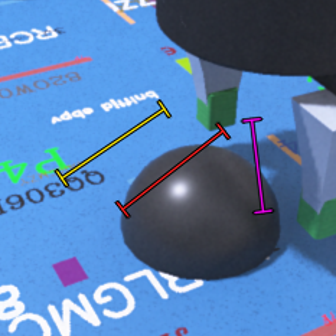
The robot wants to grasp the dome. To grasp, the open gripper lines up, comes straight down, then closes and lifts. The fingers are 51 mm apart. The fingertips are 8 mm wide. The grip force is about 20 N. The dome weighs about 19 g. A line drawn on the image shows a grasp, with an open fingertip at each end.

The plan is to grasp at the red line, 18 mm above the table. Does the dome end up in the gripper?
No
